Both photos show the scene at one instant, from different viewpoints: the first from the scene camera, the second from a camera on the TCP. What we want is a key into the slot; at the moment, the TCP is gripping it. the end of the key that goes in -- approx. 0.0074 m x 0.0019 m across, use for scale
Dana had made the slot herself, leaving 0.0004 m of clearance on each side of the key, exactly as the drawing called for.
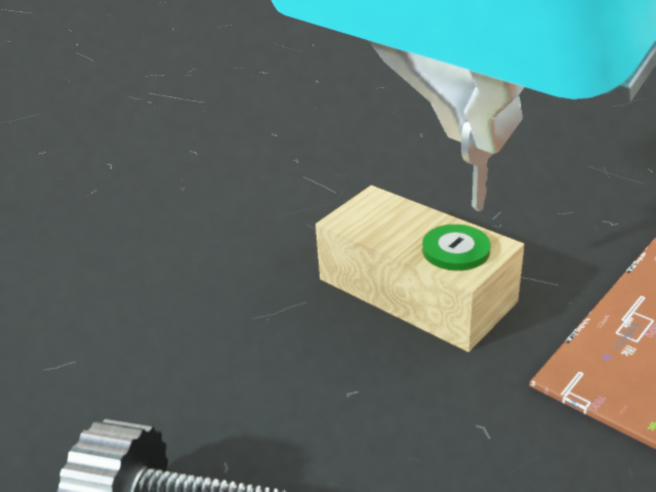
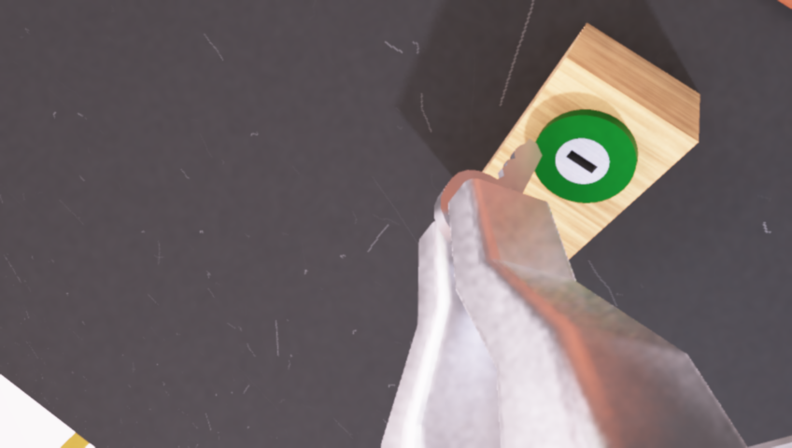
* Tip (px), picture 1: [479, 209]
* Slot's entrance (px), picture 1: [456, 242]
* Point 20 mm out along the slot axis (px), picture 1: [458, 198]
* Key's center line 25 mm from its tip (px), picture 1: [481, 152]
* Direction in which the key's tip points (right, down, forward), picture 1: [0.08, 0.82, 0.57]
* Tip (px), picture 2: [530, 143]
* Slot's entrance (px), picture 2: [581, 161]
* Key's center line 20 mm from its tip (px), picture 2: [507, 186]
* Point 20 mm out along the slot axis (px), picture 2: [566, 203]
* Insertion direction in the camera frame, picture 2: [0.44, -0.58, 0.69]
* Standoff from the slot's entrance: 8 mm
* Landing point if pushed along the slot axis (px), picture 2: [538, 129]
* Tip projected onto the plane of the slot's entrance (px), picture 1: [478, 226]
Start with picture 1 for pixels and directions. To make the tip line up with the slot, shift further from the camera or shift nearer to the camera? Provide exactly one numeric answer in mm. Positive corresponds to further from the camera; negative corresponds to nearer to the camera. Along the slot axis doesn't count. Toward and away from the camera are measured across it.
-12
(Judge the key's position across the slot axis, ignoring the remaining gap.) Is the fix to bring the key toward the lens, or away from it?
Toward the lens, 12 mm.
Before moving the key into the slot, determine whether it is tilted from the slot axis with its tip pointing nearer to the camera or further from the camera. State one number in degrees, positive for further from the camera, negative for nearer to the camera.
-1
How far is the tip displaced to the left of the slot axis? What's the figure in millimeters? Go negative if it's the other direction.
-8
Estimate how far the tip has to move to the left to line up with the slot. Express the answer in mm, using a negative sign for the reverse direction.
8
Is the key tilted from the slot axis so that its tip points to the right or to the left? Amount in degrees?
Right, 1°
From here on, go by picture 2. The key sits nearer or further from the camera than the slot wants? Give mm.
Nearer, 4 mm.
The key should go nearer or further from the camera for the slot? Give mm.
Further, 4 mm.
